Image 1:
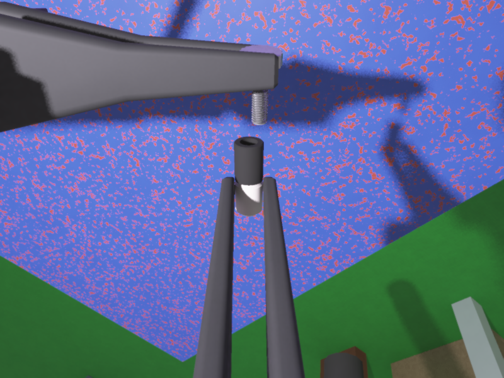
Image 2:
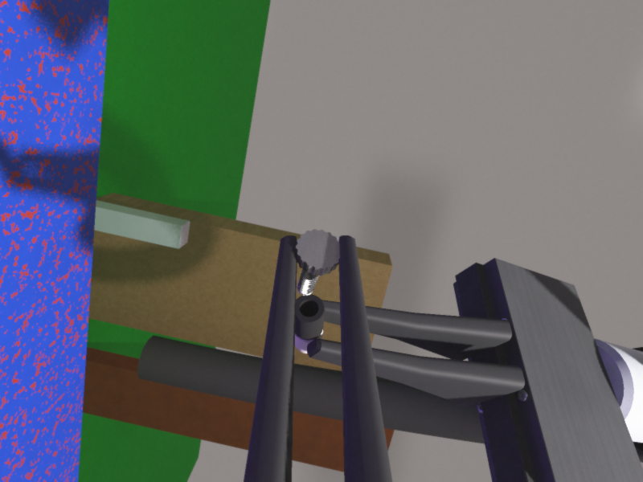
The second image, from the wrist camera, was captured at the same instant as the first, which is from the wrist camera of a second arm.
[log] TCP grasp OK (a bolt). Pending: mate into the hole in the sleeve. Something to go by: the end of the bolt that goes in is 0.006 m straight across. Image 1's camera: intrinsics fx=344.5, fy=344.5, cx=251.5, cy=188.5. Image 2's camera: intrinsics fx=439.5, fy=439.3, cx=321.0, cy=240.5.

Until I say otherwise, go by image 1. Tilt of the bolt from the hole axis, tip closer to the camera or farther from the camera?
Farther
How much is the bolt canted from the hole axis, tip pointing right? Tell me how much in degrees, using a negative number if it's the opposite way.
0
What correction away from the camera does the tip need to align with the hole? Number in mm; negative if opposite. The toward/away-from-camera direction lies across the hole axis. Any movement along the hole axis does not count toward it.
-1.6
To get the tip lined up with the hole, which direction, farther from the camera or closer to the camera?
Closer
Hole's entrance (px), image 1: [248, 141]
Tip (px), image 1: [259, 121]
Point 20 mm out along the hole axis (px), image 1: [248, 89]
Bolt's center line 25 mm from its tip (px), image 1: [261, 54]
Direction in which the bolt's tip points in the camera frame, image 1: [-0.01, 0.76, 0.65]
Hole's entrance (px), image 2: [308, 308]
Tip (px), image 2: [305, 288]
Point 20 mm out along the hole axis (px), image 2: [309, 280]
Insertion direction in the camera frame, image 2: [-0.04, 0.56, 0.83]
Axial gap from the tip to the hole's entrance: 7.5 mm
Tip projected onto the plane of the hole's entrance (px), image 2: [304, 298]
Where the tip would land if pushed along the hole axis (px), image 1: [259, 140]
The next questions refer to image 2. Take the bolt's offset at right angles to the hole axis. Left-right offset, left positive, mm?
1.5 mm
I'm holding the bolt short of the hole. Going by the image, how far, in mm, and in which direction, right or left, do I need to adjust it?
1.5 mm, right
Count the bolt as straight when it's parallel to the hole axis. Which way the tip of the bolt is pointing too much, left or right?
It points too much to the left.
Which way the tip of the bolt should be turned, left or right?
It should be turned to the right.
